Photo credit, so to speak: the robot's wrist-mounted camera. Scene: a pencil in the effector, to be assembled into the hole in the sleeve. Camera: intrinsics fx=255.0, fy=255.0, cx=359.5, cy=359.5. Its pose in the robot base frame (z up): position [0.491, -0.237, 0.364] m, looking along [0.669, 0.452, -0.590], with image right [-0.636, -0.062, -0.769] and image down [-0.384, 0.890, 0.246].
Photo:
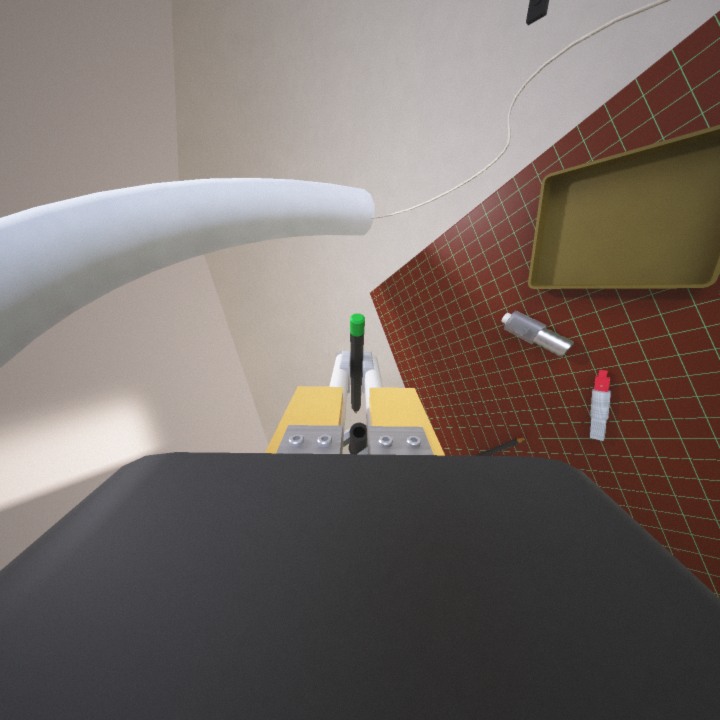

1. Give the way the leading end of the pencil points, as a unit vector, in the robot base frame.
[0.32, 0.90, -0.31]

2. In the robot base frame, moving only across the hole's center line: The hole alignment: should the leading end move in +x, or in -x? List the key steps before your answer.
Move right ≈ 3.3 mm, along [-0.65, -0.03, -0.76]
Move away from the camera ≈ -11.9 mm, along [0.69, -0.44, -0.57]
x: 3.3 × -0.65 + -11.9 × 0.69 = -10.4 mm
So: -x

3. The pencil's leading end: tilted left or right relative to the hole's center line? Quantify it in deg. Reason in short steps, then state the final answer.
Leading end at (355, 413)
50 mm back along its center line: (356, 382)
If it were straight, that would be at (356, 382)
The difference has a component of 0.0 px left
At about 1.43 px/mm, that's 0.0 / 1.43 = 0.0 mm
Its back end leans asin(0.0 / 50) = 0° that way
So: 0 deg

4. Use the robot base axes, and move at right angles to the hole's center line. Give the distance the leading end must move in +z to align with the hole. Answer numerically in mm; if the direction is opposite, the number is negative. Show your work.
Move right ≈ 3.3 mm, along [-0.65, -0.03, -0.76]
Move away from the camera ≈ -11.9 mm, along [0.69, -0.44, -0.57]
z: 3.3 × -0.76 + -11.9 × -0.57 = 4.3 mm
So: 4.3

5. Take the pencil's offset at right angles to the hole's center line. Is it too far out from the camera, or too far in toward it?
Too far out from the camera, 11.9 mm.

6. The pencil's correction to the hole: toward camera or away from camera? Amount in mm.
Toward camera, 11.9 mm.

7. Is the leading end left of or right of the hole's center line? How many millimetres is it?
left, 3.3 mm

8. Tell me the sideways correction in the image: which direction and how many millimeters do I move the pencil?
Right, 3.3 mm
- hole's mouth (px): (359, 431)
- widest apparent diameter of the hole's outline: 12 px
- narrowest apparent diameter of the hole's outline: 11 px
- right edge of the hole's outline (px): (364, 431)
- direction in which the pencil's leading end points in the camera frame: [-0.02, 0.60, 0.80]
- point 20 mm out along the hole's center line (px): (359, 422)
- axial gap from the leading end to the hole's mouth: 10.8 mm
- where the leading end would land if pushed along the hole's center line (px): (355, 418)
